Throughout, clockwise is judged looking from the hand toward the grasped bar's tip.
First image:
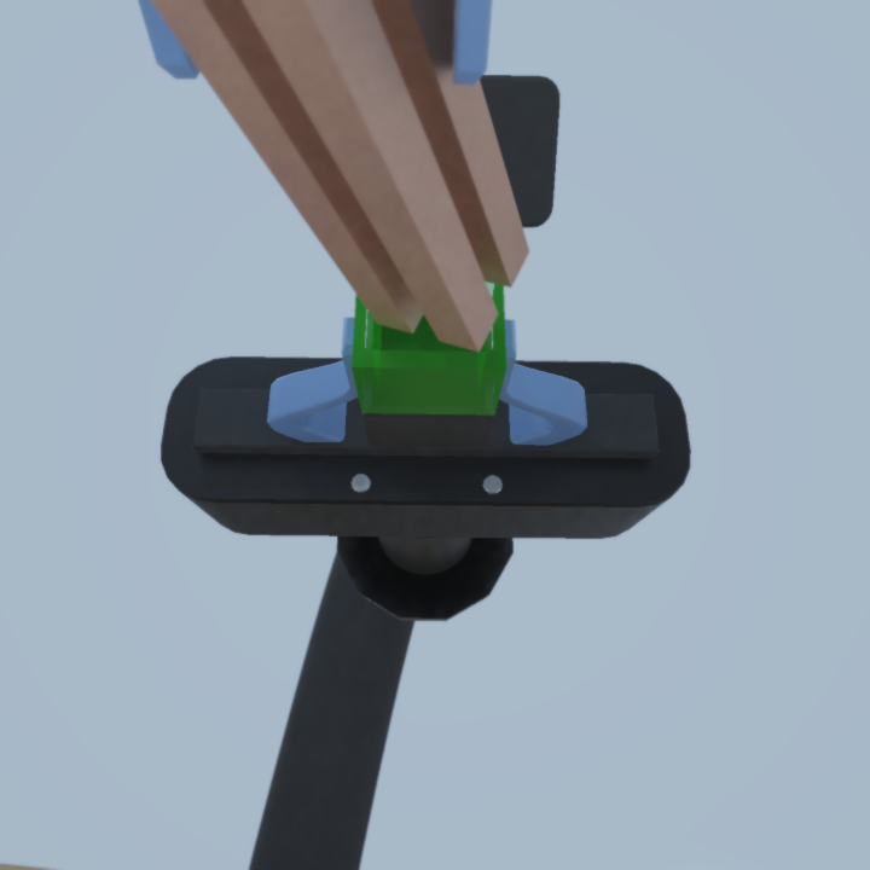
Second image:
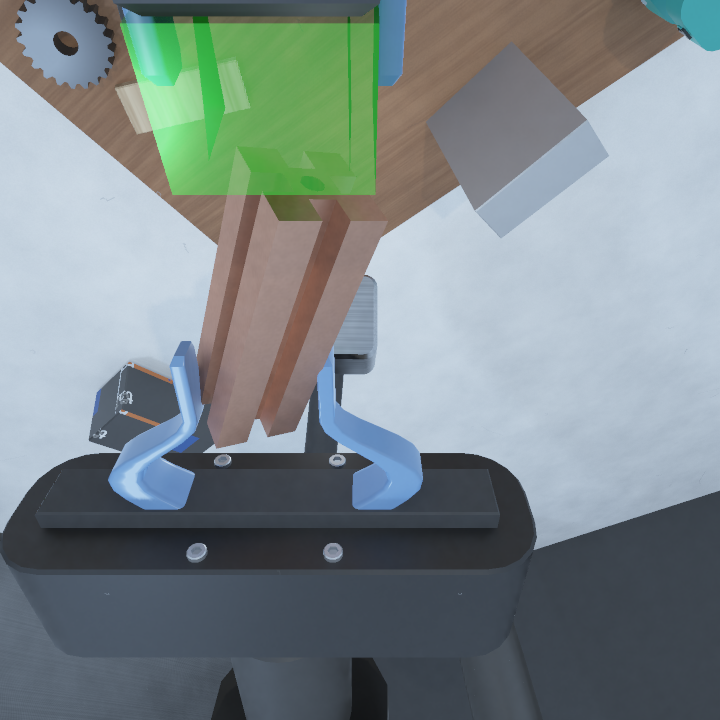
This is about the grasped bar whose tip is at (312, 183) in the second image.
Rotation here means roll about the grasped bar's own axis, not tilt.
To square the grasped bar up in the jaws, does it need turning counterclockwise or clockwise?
Counterclockwise
